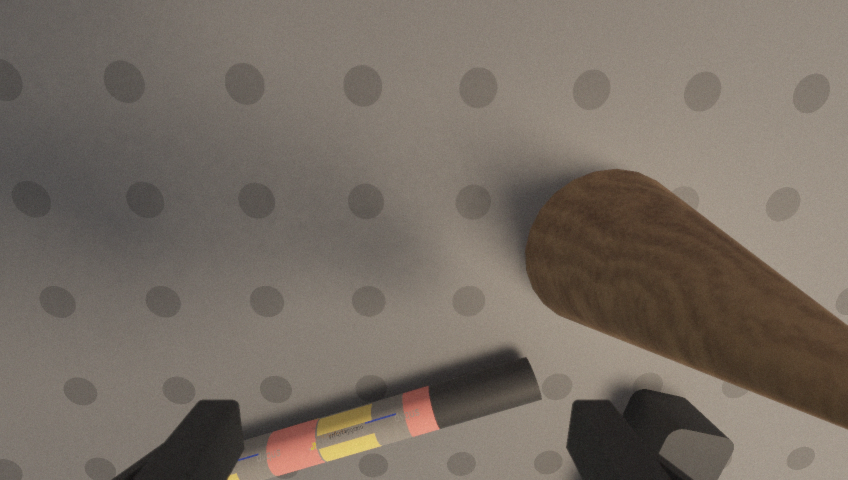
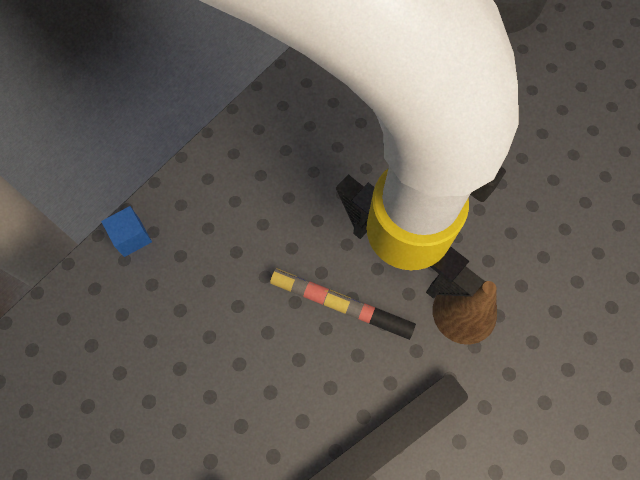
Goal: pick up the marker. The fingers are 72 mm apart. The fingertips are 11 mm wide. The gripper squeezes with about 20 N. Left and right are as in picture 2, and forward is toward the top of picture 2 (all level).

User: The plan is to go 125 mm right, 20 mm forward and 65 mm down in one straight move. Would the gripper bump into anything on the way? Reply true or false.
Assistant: true
